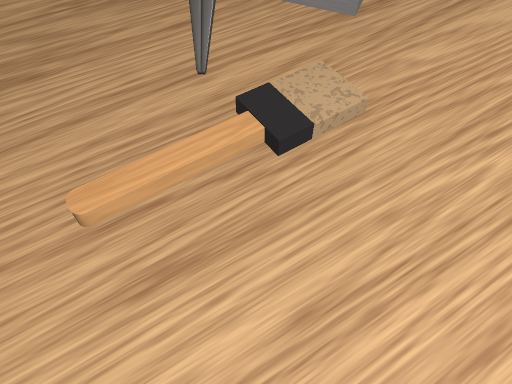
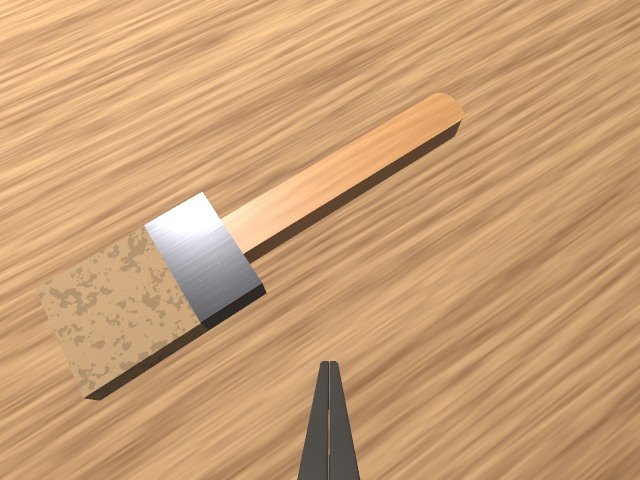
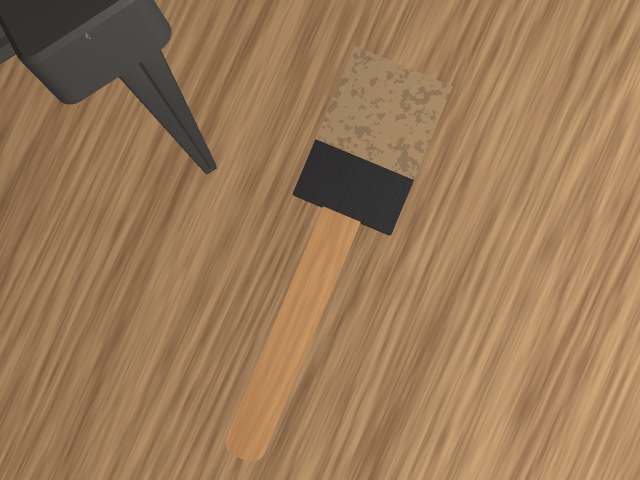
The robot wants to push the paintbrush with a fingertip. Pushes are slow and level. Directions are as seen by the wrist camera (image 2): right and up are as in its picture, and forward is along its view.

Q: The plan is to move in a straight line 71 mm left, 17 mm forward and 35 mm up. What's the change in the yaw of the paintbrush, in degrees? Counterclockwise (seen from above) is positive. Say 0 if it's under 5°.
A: -19

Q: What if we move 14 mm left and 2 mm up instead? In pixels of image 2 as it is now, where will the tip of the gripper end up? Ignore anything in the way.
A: (288, 360)

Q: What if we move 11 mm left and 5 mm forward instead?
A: (298, 362)

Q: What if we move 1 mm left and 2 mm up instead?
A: (325, 358)
